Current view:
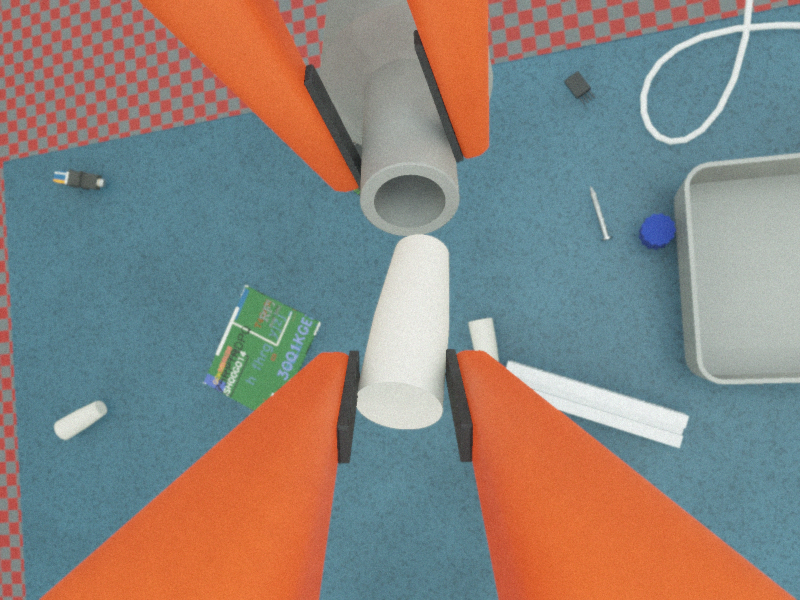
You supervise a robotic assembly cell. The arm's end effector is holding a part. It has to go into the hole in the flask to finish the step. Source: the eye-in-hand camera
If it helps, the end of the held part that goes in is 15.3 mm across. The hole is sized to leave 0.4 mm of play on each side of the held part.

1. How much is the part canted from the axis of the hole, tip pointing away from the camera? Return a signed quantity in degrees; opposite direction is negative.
+1
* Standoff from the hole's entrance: 11 mm

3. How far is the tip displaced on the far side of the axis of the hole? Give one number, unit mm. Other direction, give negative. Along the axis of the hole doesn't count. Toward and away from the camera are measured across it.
+5

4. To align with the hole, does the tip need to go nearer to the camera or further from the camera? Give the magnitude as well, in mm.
Nearer, 5 mm
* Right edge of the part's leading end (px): x=448, y=255
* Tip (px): x=421, y=253
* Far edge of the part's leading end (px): x=422, y=272
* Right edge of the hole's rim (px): x=445, y=200
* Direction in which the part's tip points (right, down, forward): [0.13, -0.76, 0.64]
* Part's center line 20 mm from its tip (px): x=410, y=324

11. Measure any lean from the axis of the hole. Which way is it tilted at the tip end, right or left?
right

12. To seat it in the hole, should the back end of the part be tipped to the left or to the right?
right

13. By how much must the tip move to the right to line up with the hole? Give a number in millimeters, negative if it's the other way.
-2

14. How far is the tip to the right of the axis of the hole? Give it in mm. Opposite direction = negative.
+2
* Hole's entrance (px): x=409, y=202
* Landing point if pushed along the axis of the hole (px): x=420, y=218
